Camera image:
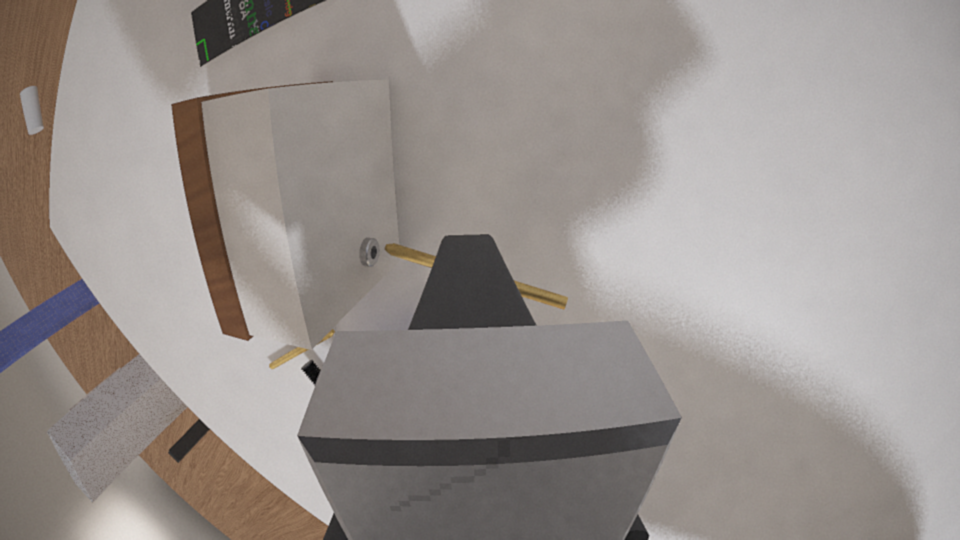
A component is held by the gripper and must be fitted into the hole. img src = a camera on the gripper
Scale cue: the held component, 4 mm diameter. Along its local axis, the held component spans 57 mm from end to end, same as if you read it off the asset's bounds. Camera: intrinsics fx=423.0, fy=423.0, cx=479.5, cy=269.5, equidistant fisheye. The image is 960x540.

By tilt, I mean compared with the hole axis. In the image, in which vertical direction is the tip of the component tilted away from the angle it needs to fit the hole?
Up
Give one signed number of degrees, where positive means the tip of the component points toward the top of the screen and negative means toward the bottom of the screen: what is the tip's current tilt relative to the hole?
11.6
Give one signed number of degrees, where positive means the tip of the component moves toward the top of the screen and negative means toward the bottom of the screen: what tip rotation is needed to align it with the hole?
-11.6
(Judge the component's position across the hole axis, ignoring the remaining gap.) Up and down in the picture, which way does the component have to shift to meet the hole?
Down
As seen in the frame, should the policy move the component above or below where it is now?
Below
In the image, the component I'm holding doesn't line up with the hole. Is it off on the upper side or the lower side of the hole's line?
upper
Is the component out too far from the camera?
Yes
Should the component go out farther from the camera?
No
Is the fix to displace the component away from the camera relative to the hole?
No
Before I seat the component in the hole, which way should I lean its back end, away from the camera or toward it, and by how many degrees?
Toward the camera, by 5.8 degrees.
